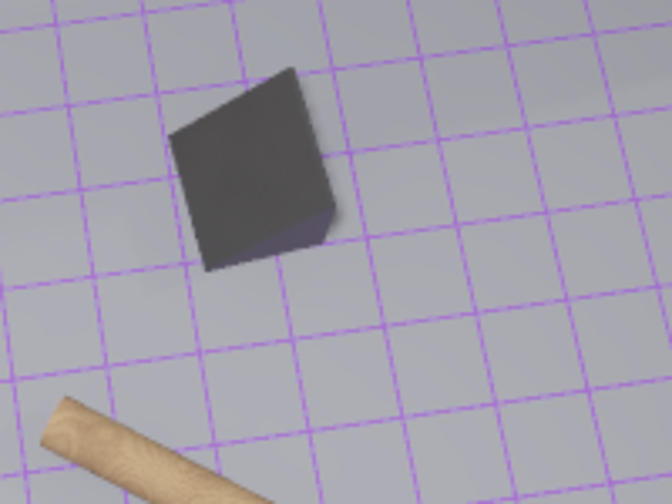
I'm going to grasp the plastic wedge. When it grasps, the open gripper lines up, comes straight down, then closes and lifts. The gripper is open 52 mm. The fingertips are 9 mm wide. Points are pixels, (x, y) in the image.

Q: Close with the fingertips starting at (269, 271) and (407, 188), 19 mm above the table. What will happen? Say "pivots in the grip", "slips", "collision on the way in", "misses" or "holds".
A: slips
